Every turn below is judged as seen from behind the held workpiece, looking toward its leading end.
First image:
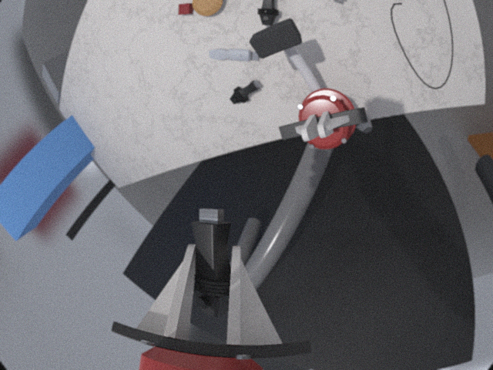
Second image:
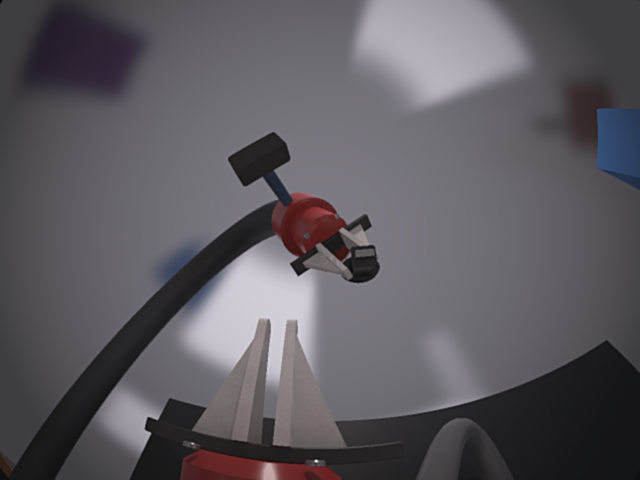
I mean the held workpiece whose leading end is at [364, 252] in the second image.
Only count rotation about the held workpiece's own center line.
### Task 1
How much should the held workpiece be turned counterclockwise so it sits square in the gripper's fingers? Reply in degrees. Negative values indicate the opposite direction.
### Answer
-31.0
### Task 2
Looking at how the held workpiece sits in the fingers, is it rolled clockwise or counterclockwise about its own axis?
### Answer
Counterclockwise
